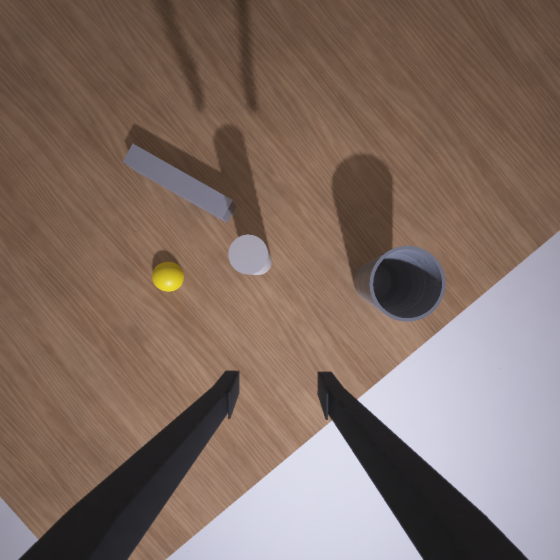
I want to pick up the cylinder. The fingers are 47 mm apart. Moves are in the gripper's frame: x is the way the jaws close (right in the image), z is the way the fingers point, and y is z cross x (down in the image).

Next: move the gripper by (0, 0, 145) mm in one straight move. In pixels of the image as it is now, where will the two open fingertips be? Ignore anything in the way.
(260, 326) and (297, 327)

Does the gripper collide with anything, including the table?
No

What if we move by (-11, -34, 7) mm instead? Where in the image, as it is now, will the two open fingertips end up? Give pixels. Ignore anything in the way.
(225, 323) and (299, 323)

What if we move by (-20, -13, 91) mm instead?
(235, 326) and (282, 326)
